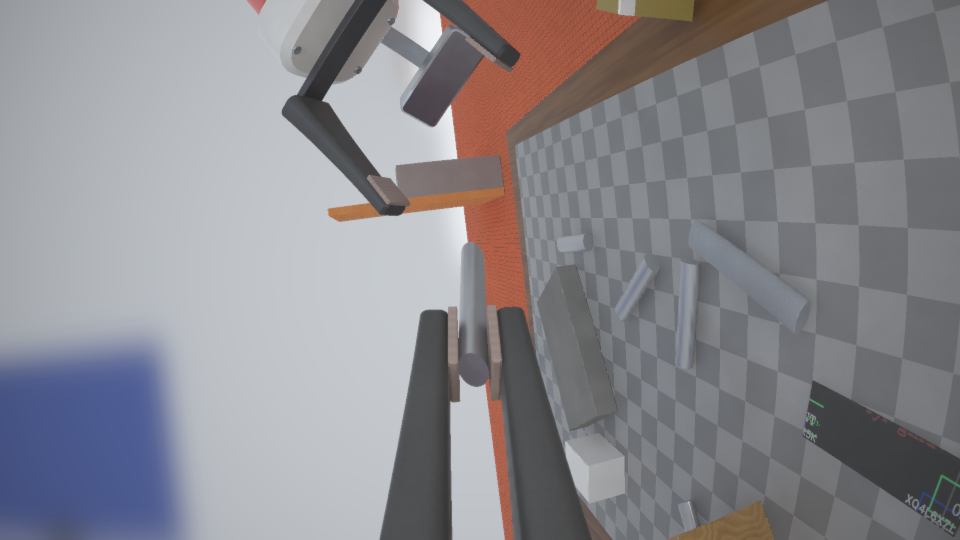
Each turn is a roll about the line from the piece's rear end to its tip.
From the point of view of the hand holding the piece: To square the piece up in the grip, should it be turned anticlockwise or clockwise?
clockwise

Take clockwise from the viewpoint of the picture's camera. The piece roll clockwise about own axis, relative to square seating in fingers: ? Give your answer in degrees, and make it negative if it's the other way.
-12

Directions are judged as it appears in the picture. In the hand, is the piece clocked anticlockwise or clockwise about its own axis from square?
anticlockwise
